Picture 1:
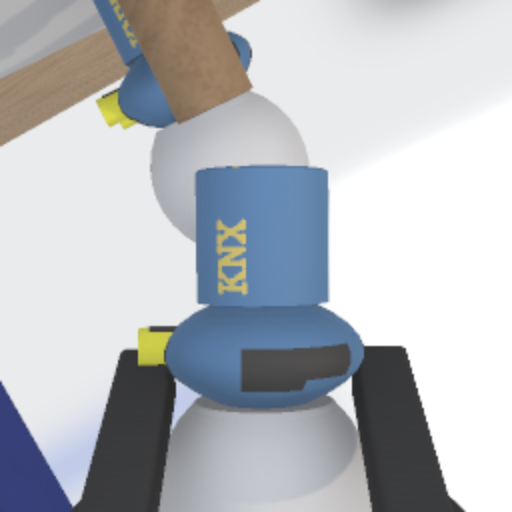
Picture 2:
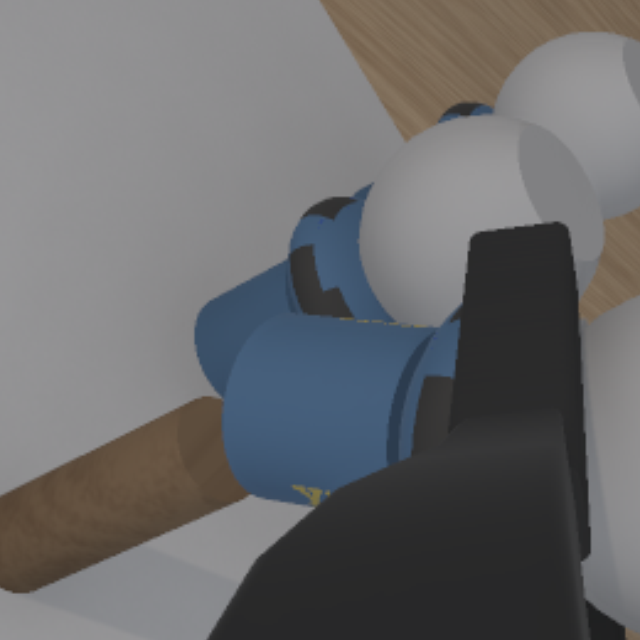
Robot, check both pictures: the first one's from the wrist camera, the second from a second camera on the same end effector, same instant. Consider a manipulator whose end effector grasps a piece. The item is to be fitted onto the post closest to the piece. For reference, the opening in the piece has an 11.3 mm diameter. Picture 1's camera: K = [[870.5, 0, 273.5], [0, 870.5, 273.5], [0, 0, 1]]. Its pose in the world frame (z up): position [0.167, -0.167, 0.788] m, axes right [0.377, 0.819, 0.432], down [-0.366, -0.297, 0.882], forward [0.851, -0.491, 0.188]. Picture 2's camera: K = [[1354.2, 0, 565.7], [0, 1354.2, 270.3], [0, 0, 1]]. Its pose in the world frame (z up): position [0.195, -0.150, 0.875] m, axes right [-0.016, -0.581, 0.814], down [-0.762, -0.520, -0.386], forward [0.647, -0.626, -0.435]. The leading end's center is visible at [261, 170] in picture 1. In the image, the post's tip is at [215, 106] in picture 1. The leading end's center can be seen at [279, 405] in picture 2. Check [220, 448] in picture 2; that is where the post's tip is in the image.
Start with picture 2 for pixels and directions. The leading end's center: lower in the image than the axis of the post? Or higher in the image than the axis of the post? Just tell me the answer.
Higher

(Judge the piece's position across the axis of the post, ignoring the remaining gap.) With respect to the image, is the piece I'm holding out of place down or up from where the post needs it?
up

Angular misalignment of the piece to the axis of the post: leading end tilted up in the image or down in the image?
Up

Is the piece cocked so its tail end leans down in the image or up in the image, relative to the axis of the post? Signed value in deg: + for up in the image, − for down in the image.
-27

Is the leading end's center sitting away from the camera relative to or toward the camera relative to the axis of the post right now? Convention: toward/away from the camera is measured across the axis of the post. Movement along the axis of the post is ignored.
Toward

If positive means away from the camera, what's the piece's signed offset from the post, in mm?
-1 mm
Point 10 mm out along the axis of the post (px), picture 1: [250, 178]
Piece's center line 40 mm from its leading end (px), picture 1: [265, 484]
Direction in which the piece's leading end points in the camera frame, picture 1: [-0.01, -1.00, -0.04]
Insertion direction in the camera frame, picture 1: [-0.43, -0.88, -0.19]
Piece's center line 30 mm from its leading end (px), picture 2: [584, 445]
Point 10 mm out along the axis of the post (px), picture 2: [297, 412]
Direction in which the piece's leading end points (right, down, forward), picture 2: [-0.91, -0.07, 0.41]
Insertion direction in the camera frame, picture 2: [-0.81, 0.39, 0.43]
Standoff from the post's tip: 10 mm
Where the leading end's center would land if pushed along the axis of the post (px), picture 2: [204, 440]
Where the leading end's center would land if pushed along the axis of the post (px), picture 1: [227, 100]
